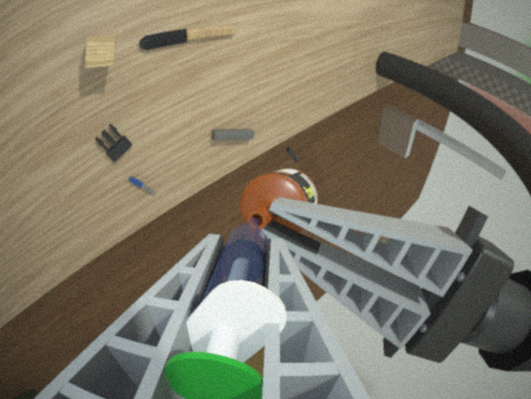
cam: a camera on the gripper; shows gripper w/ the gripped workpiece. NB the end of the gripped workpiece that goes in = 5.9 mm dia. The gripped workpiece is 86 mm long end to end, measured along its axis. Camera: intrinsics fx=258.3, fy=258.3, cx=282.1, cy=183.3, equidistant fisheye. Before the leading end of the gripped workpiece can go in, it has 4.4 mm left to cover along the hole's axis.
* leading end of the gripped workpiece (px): [253, 222]
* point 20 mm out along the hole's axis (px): [238, 232]
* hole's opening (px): [256, 220]
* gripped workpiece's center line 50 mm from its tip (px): [238, 283]
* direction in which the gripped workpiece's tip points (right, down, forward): [-0.01, -0.22, 0.98]
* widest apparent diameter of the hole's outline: 13 px
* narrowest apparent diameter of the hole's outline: 11 px
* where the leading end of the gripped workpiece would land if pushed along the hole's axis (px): [256, 220]
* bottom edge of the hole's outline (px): [257, 226]
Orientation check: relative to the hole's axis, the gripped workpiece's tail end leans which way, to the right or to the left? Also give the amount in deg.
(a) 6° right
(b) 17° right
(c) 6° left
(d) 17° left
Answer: b
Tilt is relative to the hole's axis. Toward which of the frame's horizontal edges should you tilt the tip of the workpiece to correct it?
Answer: Toward the bottom edge
